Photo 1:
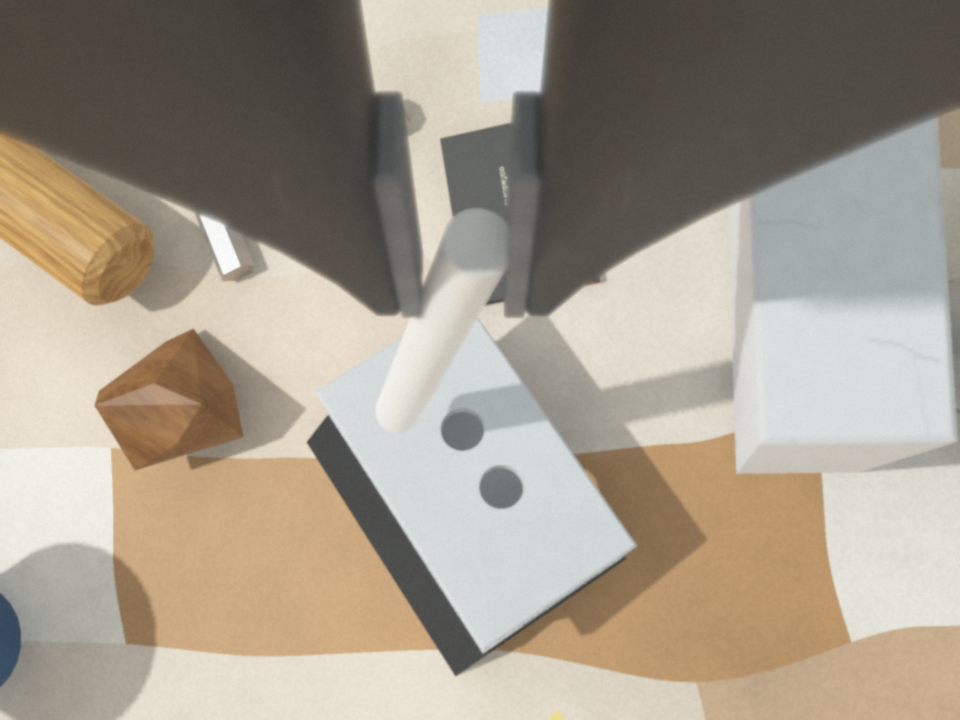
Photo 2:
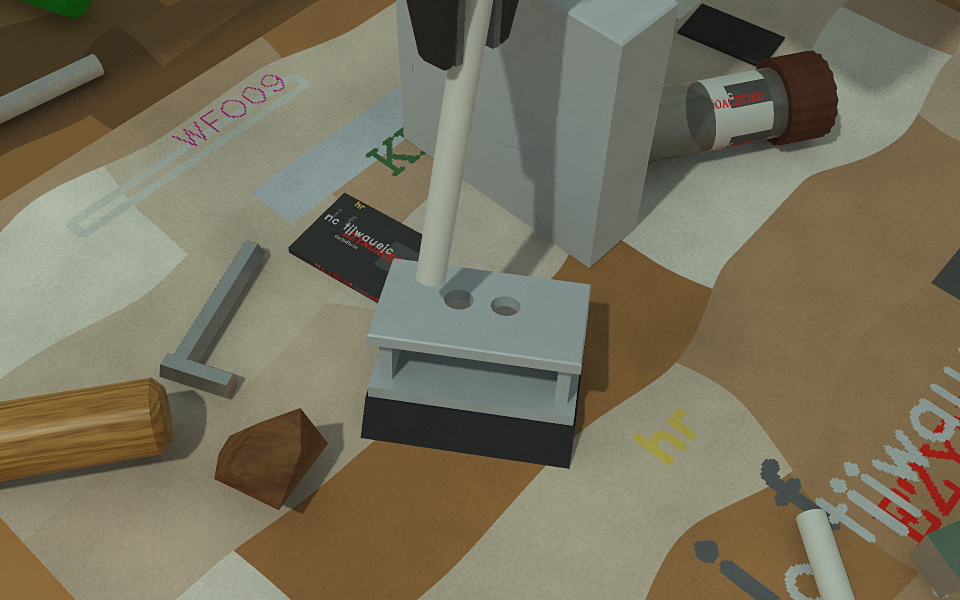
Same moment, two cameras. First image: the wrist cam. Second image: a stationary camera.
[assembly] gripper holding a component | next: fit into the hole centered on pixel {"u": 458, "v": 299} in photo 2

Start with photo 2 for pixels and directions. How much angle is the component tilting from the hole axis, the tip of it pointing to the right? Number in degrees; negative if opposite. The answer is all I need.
-6
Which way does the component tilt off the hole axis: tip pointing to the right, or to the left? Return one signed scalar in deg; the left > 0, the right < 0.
6
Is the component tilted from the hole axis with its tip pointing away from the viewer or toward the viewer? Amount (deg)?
toward, 8°
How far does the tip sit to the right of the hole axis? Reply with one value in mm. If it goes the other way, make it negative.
-6.5
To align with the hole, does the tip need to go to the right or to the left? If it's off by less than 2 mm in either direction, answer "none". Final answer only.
right
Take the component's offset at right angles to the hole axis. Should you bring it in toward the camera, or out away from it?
Out away from it
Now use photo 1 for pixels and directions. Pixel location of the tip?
(398, 411)
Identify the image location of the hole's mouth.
(462, 429)
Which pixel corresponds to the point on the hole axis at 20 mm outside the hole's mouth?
(460, 400)
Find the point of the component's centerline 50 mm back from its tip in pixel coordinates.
(447, 307)
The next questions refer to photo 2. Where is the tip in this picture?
(430, 278)
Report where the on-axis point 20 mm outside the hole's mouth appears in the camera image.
(462, 231)
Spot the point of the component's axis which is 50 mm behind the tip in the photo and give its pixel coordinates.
(465, 65)
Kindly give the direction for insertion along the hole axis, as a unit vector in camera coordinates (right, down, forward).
[-0.05, 0.76, 0.64]
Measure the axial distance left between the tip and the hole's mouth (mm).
11.7 mm
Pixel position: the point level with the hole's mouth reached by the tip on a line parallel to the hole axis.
(429, 317)
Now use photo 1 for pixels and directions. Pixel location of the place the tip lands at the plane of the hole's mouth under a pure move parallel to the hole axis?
(403, 427)
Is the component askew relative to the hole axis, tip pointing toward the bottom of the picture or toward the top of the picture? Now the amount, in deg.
0°
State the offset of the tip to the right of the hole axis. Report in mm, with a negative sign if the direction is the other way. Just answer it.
-9.4
